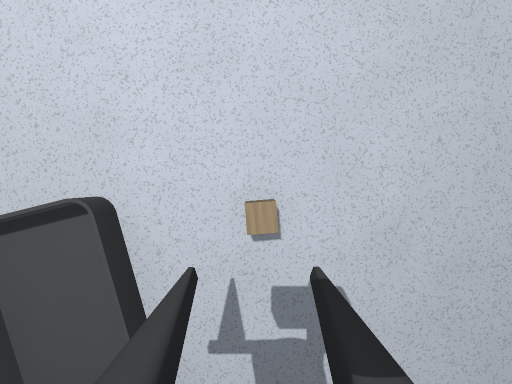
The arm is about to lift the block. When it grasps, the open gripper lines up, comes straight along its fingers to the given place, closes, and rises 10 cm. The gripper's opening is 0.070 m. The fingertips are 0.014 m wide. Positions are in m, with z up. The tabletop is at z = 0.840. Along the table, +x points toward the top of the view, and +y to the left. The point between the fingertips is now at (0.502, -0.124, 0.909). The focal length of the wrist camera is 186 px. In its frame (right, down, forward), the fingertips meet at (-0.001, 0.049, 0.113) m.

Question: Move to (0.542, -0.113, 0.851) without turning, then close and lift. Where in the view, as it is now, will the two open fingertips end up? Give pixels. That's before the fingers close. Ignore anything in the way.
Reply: (203, 199) and (281, 199)

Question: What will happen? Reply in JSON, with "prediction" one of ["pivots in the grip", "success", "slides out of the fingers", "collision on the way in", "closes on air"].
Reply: {"prediction": "success"}
